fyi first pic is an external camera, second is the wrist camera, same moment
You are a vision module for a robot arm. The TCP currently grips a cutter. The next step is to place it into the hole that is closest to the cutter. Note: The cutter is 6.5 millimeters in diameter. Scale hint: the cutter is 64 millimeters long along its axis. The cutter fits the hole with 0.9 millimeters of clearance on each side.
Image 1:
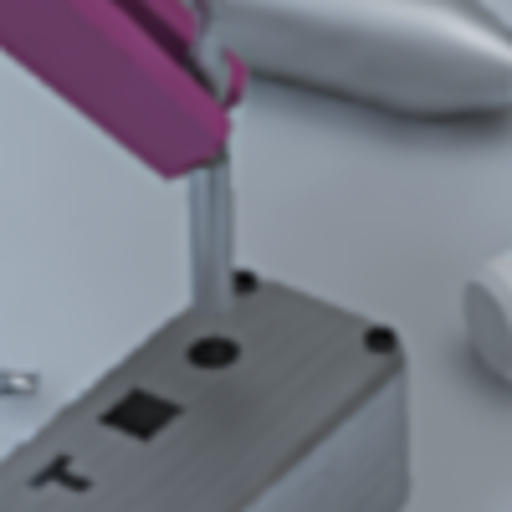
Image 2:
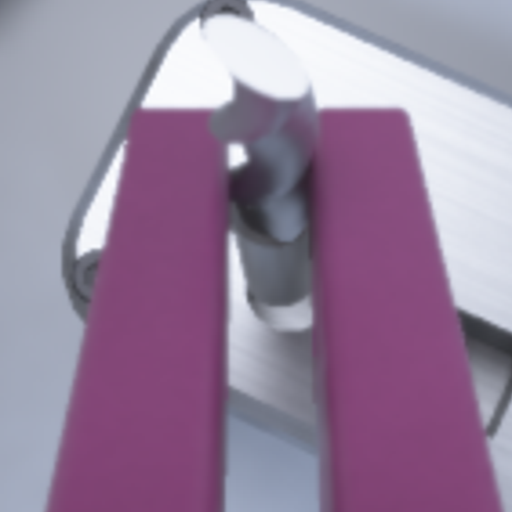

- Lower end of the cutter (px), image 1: (212, 306)
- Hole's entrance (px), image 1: (213, 353)
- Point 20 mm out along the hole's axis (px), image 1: (205, 247)
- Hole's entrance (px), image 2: (289, 285)
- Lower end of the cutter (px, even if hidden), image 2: (280, 271)
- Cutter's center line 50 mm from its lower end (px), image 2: (263, 124)
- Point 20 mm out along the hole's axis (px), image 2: (285, 254)
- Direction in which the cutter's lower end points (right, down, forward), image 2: [0.03, 0.21, 0.98]
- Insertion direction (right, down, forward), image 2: [0.03, 0.17, 0.98]
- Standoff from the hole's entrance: 8.4 mm
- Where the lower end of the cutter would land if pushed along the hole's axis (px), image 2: (282, 284)
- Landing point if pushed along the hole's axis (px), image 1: (215, 350)
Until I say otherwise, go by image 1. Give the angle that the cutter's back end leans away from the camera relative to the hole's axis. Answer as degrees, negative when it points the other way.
-1
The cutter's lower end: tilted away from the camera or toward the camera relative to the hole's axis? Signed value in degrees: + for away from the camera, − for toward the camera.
1
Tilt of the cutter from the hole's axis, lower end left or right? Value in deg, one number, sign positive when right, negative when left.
-2
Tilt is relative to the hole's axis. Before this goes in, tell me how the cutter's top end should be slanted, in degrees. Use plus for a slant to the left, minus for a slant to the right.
+2°
